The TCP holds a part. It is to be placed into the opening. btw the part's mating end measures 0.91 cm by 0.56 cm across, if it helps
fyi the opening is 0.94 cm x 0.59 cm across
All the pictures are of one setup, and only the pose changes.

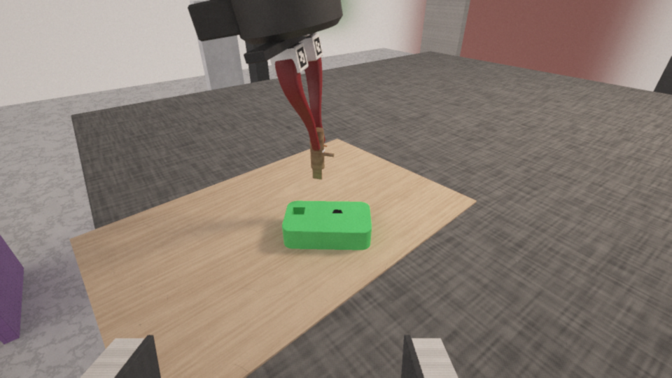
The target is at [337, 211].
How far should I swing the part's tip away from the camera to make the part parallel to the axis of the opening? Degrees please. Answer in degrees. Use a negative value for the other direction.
0
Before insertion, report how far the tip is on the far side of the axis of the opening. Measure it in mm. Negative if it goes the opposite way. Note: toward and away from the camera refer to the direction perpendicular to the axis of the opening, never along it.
24.2

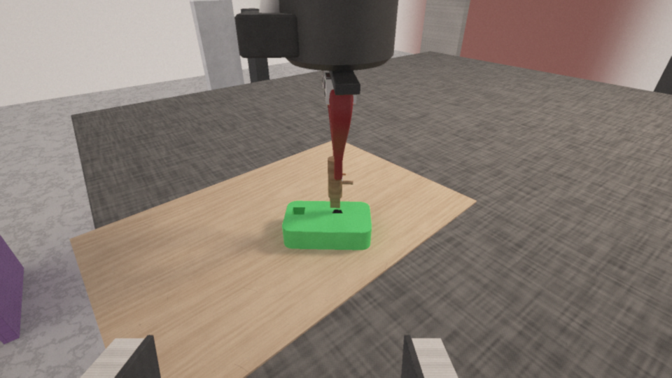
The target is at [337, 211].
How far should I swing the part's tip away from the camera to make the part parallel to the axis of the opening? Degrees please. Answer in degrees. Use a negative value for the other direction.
0
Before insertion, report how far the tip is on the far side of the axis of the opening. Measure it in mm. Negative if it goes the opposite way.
0.4

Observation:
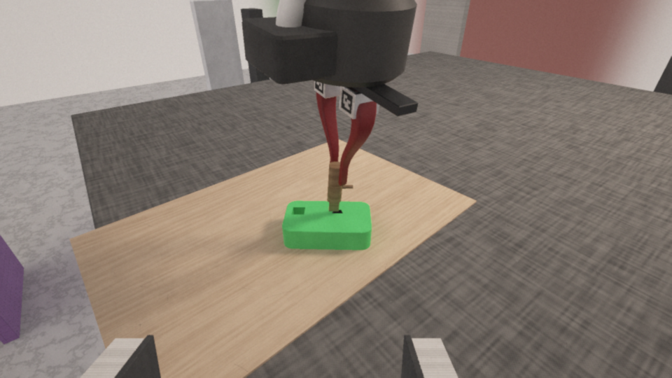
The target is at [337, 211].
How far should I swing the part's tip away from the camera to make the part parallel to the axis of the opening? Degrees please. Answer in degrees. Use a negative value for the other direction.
-6
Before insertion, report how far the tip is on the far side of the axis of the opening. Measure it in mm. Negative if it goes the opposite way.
-1.3

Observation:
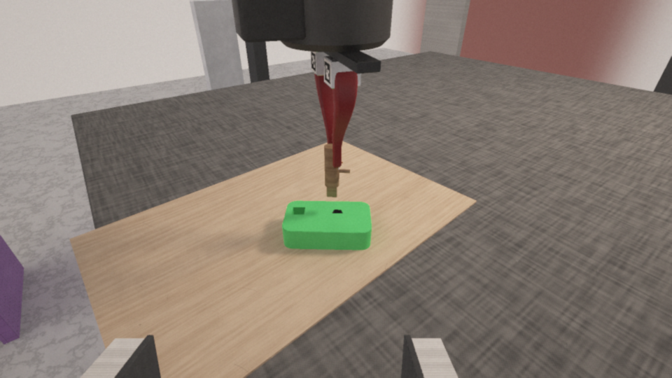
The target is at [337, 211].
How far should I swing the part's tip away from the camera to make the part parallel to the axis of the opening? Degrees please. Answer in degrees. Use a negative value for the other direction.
0
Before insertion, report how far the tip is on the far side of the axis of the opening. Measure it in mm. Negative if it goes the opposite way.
2.4

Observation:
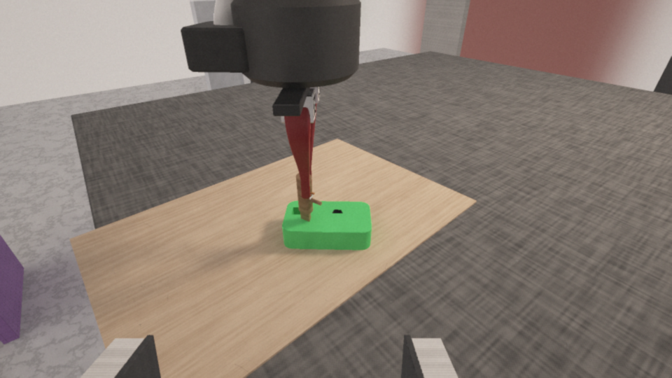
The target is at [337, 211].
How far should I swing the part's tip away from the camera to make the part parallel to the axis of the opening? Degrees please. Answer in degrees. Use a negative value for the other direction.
-10
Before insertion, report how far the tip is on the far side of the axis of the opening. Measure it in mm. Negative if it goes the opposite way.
-9.6

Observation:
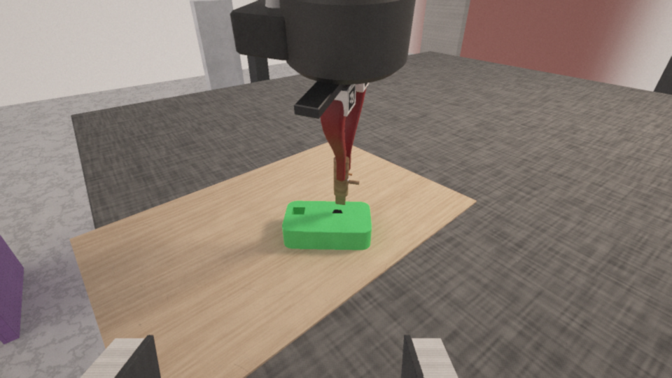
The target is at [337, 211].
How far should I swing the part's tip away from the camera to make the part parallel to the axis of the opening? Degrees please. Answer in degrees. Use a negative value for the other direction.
-9
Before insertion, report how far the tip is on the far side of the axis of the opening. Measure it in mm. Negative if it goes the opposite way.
-0.3

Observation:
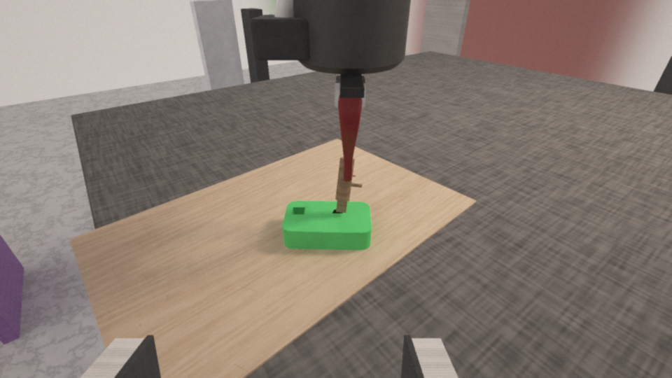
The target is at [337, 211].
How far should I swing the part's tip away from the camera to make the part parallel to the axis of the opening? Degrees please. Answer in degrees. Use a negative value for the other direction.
16
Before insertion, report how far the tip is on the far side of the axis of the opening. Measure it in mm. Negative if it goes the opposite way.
-5.0
